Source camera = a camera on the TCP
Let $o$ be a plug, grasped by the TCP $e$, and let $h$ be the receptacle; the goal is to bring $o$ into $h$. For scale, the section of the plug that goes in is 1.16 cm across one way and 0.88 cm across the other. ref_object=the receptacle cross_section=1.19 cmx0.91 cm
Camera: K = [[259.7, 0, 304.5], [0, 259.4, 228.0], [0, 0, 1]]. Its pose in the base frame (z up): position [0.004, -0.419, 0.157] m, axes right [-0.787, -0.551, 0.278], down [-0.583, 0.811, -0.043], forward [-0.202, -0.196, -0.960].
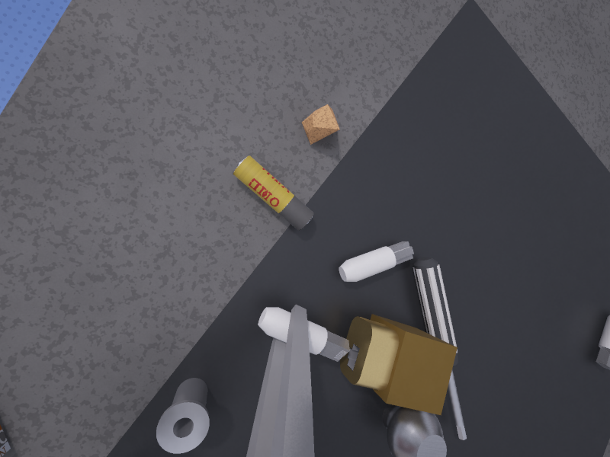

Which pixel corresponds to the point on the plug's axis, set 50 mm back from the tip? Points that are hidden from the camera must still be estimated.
[263, 316]
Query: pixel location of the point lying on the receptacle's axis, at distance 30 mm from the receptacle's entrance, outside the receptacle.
[305, 344]
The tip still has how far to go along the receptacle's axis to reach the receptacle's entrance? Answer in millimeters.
7 mm
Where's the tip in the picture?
[343, 351]
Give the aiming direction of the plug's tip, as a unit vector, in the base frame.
[-0.99, -0.14, 0.01]
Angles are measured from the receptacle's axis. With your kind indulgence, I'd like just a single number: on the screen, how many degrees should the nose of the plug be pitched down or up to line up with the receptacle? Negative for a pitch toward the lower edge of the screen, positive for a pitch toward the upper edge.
+7°
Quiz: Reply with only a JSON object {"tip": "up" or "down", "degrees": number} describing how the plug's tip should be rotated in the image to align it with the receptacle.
{"tip": "up", "degrees": 7}
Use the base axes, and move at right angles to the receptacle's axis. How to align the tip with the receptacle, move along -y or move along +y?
+y
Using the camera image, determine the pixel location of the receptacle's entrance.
[353, 356]
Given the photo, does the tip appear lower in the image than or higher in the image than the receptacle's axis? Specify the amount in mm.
Higher, 2 mm
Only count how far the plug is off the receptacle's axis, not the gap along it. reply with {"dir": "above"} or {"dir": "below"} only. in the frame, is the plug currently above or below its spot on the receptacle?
{"dir": "above"}
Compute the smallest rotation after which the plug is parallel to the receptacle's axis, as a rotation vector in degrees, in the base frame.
[0, 0, 7]
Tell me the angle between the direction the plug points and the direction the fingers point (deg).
90 degrees
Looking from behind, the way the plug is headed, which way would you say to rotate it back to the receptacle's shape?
Counterclockwise.
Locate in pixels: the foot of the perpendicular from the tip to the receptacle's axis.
[342, 354]
